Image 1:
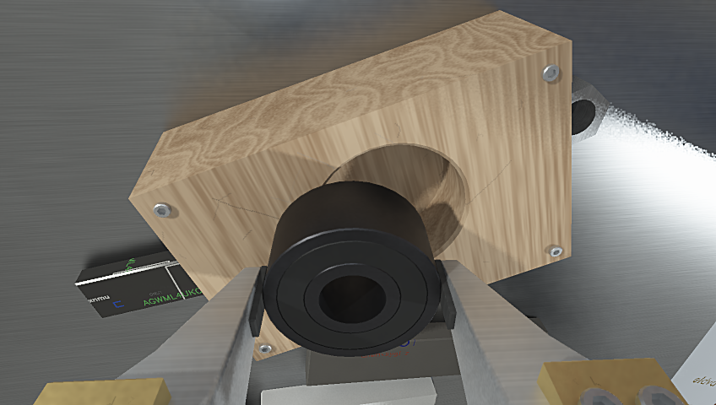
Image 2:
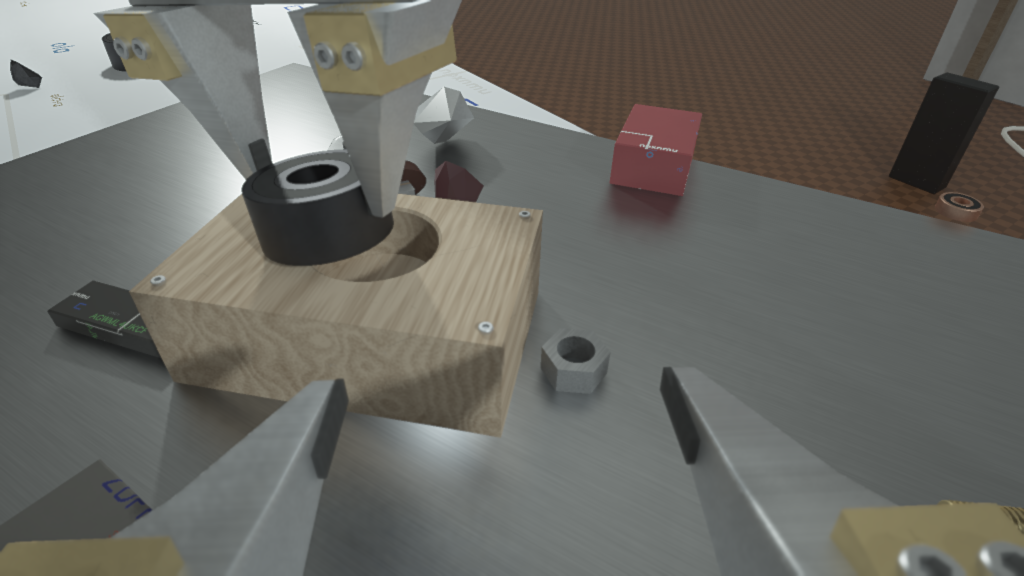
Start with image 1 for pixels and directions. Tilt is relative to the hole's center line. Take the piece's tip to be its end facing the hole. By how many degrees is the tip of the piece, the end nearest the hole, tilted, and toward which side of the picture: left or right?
6° to the right
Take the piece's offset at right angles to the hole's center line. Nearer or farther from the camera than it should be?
farther
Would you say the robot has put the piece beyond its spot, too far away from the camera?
Yes
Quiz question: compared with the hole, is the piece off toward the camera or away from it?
Away from it
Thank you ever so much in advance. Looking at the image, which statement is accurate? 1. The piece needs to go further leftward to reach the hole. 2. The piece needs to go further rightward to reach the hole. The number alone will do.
2
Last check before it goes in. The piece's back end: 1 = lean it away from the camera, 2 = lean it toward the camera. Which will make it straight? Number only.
1
